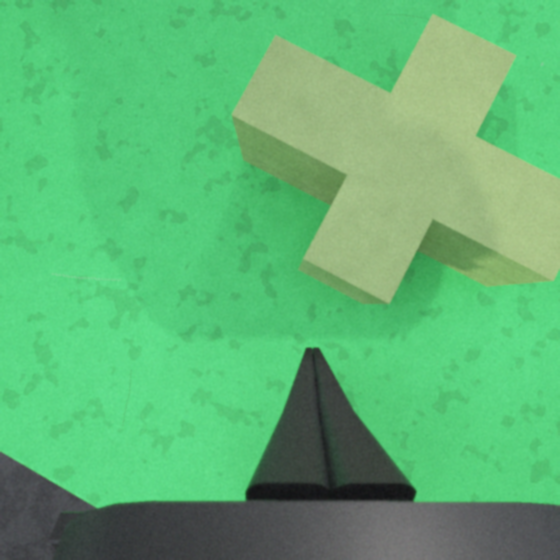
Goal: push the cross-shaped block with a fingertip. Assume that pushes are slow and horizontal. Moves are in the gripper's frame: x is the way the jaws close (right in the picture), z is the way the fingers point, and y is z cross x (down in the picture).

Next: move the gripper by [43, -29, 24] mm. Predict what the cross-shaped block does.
It slides, and turns counterclockwise by about 25° (seen from above).
